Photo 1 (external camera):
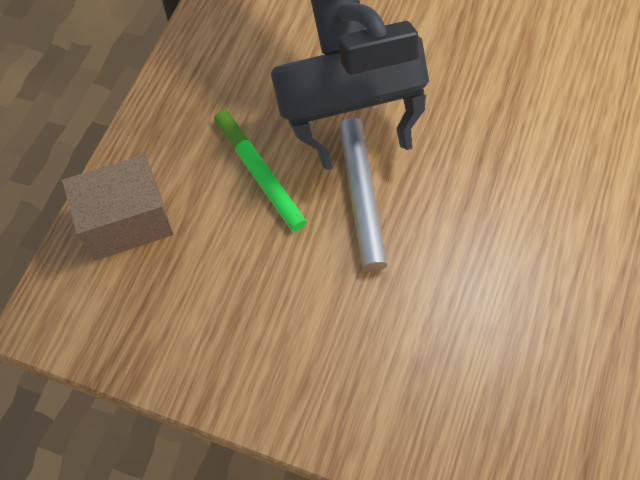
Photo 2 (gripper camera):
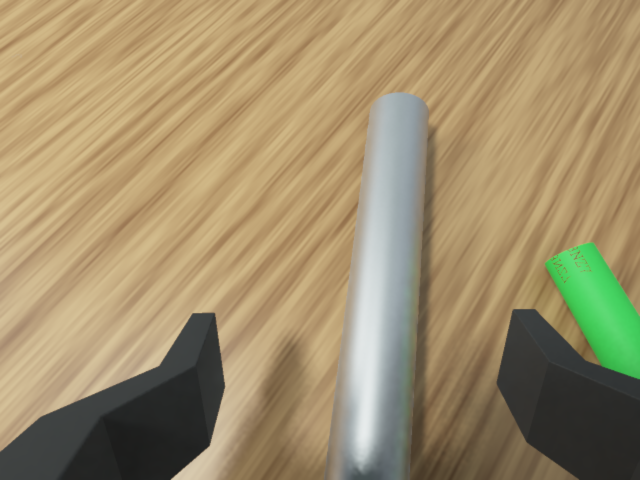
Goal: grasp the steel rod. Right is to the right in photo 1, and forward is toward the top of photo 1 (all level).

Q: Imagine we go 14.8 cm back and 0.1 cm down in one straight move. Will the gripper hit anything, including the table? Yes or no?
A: No
